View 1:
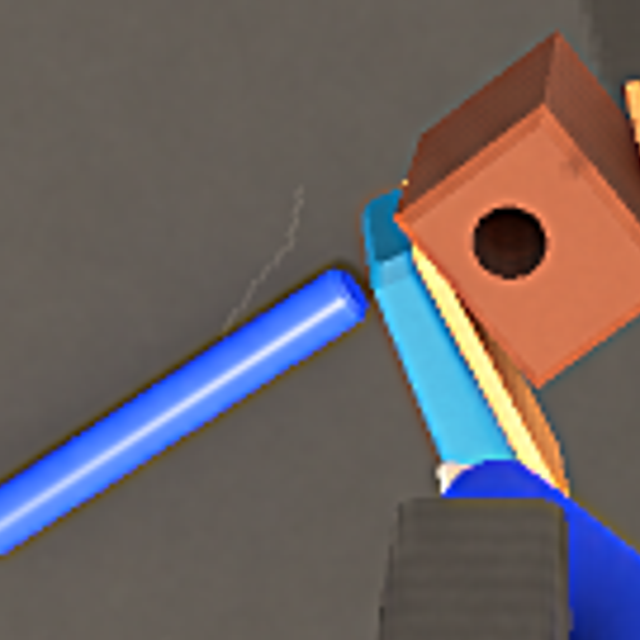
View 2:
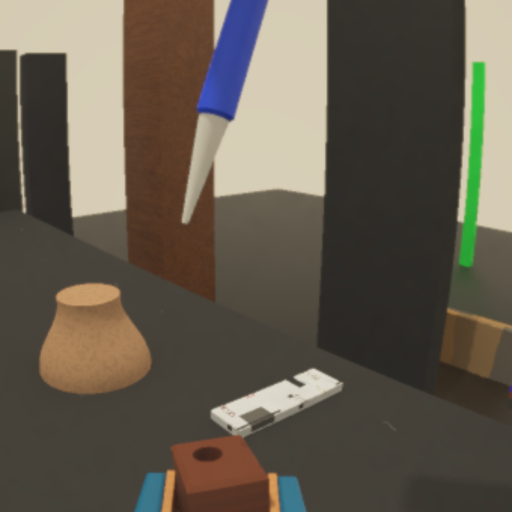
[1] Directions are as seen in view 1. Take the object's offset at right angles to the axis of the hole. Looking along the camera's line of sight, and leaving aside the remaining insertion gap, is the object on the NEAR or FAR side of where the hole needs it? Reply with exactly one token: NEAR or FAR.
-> FAR
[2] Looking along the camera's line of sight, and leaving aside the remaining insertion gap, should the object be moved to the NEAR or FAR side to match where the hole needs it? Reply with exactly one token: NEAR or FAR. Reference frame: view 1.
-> NEAR
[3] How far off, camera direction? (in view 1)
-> 1.0 mm too far from the camera.
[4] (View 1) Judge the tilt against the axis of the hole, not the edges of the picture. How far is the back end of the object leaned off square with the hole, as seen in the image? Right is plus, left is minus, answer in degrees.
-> 10°
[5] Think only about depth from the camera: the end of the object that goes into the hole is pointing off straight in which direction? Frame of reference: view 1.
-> Away from the camera
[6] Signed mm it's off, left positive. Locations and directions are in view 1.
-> 1.3 mm
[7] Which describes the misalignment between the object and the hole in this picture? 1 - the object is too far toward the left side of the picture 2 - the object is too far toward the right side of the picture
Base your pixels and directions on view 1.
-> 1
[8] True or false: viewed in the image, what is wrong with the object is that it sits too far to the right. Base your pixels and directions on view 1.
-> False
